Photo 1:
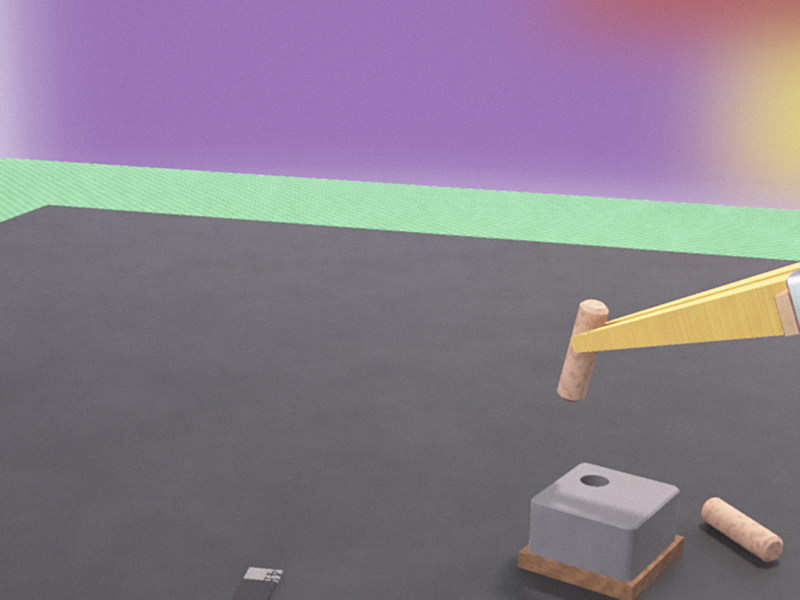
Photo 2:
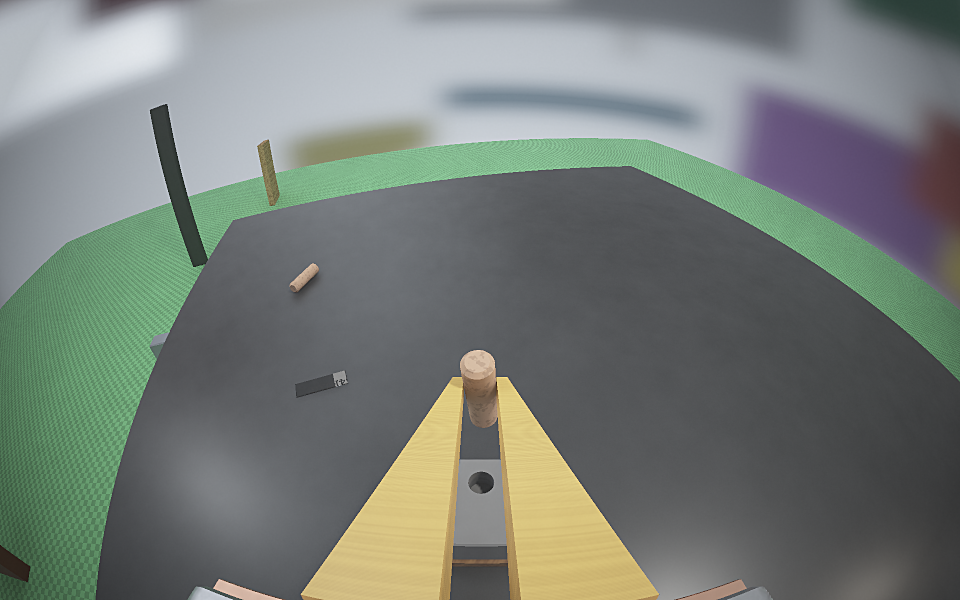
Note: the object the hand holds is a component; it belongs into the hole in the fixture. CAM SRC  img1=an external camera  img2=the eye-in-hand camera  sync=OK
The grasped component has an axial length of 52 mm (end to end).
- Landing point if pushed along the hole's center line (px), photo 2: (484, 457)
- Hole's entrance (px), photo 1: (594, 480)
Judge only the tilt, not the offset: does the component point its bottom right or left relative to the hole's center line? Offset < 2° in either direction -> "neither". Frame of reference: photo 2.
Right
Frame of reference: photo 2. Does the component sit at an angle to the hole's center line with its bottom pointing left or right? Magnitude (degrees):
2.8° right
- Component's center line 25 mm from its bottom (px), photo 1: (581, 353)
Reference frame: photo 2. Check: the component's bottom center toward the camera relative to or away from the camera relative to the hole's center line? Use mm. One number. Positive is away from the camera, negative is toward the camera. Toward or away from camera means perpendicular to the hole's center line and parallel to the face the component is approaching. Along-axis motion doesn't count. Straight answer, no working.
17.2
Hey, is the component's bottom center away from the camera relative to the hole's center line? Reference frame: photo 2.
Yes
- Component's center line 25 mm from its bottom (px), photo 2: (481, 394)
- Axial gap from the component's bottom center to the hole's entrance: 40.8 mm
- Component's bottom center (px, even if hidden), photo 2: (483, 416)
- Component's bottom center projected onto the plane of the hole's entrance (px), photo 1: (565, 471)
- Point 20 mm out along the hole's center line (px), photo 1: (597, 443)
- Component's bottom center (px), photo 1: (570, 396)
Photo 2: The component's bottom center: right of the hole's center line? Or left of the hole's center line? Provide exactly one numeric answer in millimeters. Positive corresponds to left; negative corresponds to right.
-2.0
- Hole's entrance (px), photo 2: (481, 482)
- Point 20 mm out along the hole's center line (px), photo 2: (480, 465)
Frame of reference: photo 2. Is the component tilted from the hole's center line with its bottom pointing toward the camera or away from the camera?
Away
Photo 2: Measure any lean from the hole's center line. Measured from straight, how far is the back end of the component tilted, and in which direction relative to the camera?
12.7°, toward the camera
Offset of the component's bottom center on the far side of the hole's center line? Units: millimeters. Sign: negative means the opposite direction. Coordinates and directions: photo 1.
8.8
